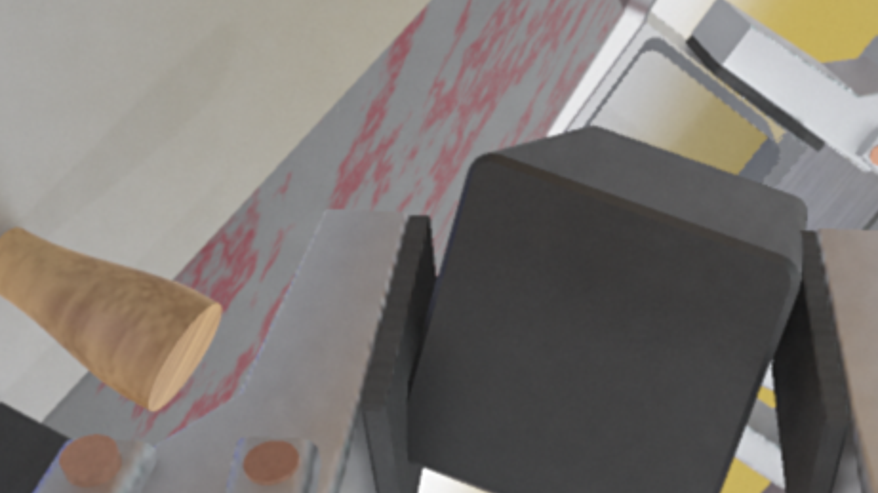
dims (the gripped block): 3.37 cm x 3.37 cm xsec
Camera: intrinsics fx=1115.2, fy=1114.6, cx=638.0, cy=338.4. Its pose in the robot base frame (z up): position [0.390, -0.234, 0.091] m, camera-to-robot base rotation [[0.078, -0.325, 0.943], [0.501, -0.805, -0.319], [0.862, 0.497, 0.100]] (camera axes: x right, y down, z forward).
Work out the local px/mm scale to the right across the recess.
4.9

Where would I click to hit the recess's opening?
[665, 167]

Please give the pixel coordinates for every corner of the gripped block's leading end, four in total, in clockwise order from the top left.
[585, 127], [805, 204], [727, 414], [520, 338]

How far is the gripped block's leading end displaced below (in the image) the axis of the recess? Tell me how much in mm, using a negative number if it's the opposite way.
+0.2

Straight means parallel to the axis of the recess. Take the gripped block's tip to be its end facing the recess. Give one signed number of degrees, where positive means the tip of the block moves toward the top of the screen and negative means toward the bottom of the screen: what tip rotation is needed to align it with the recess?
6

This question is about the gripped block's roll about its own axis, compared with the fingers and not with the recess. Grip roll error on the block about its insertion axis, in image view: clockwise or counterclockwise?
clockwise

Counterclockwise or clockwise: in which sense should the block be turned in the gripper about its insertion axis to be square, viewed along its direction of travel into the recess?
Counterclockwise

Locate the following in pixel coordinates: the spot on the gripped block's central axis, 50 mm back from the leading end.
[585, 366]

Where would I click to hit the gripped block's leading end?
[658, 273]

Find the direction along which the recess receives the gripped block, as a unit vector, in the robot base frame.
[1.00, 0.00, -0.05]

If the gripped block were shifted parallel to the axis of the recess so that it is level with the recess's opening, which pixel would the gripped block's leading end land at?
[665, 168]

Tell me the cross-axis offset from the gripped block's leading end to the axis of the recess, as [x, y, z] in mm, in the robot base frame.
[0.0, 0.2, -0.1]

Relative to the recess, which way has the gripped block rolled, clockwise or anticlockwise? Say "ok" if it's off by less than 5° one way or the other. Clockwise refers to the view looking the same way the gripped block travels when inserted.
anticlockwise

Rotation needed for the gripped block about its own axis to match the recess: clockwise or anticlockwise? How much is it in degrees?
clockwise, 19°

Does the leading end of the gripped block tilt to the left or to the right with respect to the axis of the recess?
right

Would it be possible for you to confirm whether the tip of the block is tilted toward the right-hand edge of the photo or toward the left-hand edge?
It is tilted toward the right-hand edge.

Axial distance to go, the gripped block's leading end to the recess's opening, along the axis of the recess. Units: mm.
Hard to tell from nearly end-on: probably 67 to 91 mm. A look from the side would help.

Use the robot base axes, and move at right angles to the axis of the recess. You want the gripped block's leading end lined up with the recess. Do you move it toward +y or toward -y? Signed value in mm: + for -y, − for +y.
-0.2
